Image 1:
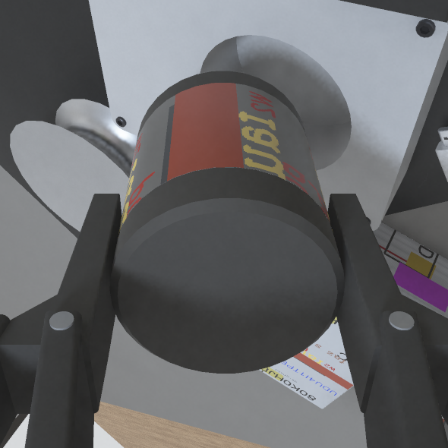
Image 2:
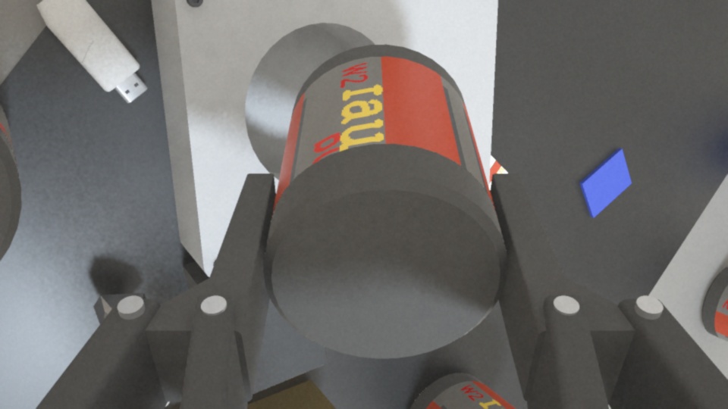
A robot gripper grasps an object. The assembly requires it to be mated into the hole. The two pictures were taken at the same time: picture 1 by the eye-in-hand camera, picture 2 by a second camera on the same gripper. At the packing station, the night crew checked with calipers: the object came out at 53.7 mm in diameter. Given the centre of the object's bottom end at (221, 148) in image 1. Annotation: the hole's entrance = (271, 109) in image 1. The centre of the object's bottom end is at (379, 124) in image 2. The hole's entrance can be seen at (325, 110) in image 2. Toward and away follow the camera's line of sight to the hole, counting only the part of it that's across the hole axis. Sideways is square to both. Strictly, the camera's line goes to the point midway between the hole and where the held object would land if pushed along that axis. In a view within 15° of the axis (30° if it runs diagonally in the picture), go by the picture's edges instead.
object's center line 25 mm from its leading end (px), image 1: (222, 190)
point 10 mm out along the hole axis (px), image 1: (258, 127)
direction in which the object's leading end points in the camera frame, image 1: [0.00, -0.59, 0.81]
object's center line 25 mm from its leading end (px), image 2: (380, 168)
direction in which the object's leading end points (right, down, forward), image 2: [0.00, -0.59, 0.81]
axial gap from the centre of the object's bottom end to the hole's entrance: 25.3 mm
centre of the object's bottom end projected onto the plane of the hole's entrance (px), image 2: (341, 112)
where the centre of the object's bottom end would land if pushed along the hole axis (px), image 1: (256, 100)
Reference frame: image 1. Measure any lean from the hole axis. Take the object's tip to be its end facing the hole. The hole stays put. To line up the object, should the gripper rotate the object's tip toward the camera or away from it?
Rotate the tip 29.4° toward the camera.
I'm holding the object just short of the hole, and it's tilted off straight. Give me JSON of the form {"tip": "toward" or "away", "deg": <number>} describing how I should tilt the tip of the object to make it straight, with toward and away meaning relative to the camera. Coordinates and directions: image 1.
{"tip": "toward", "deg": 29.4}
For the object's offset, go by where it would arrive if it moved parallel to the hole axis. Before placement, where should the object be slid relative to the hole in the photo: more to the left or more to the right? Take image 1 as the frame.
It should be slid more to the right.
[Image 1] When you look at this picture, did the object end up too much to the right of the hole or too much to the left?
left
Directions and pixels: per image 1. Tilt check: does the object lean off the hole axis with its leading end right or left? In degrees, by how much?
18.6° left
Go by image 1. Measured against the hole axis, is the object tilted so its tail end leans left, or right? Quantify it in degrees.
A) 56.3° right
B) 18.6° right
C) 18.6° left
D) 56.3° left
B
